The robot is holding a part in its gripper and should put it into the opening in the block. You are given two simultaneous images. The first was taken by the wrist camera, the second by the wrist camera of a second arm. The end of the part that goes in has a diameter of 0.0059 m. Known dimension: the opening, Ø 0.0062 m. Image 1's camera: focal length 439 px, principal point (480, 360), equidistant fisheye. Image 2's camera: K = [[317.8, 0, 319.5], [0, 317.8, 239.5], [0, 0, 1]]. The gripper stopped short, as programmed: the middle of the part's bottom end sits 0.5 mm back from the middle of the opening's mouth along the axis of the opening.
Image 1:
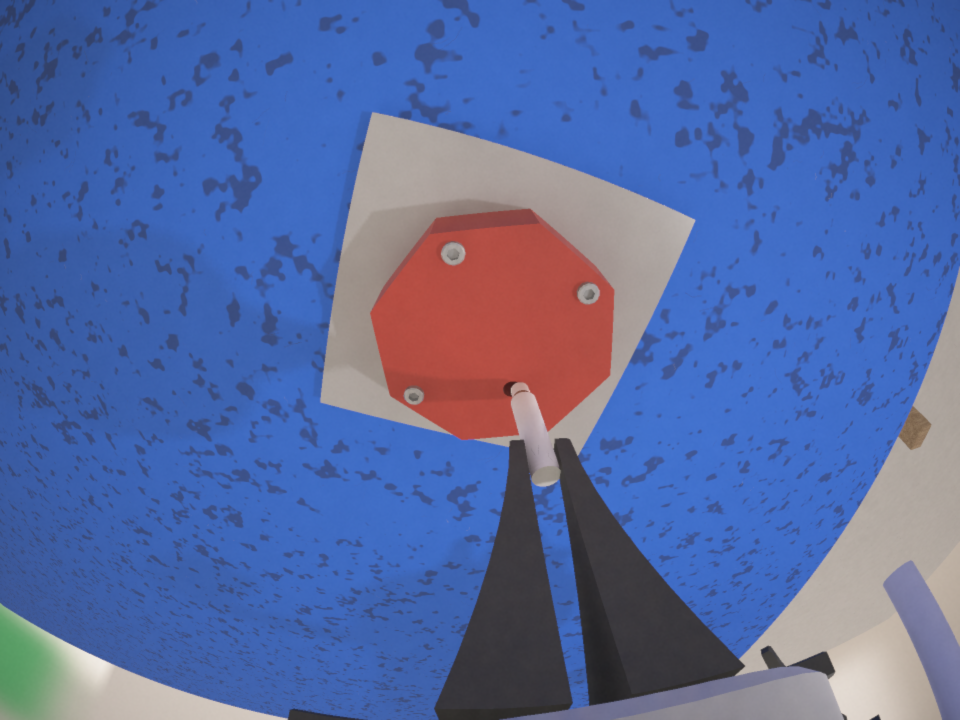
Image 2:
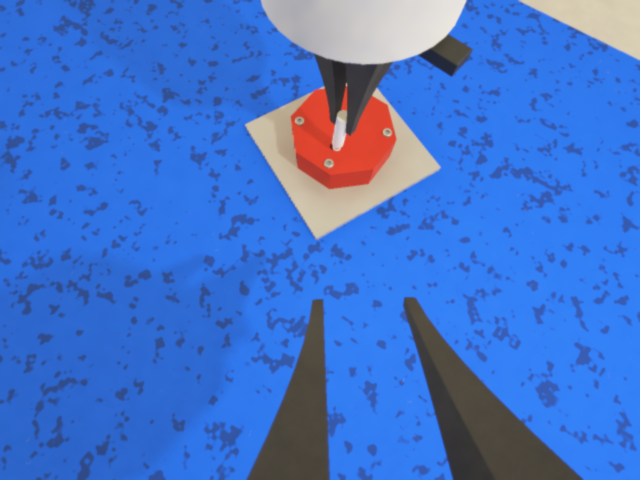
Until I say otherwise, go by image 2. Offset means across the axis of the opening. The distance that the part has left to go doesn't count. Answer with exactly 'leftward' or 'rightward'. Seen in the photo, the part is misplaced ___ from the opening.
rightward

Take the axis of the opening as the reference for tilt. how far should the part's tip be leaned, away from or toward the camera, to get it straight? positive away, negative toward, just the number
-5°

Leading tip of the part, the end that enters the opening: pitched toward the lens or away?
Away

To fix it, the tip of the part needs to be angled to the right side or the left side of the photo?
It needs to be angled to the right side.

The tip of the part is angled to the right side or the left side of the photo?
It is angled to the left side.

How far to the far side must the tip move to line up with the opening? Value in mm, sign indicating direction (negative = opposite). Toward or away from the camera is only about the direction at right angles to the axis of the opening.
1.1

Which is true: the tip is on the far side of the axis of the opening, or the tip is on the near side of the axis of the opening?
Near side
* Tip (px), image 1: (519, 389)
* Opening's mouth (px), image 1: (512, 389)
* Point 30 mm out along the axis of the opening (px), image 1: (520, 449)
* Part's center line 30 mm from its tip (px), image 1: (539, 452)
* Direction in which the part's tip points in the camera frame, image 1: [-0.12, -0.54, 0.84]
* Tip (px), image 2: (336, 147)
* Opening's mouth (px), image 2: (334, 146)
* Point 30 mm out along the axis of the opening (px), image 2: (336, 119)
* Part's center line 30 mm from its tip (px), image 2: (341, 124)
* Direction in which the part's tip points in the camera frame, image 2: [-0.06, 0.20, 0.98]
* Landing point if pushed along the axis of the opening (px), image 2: (336, 148)
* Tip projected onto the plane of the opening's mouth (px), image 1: (519, 388)
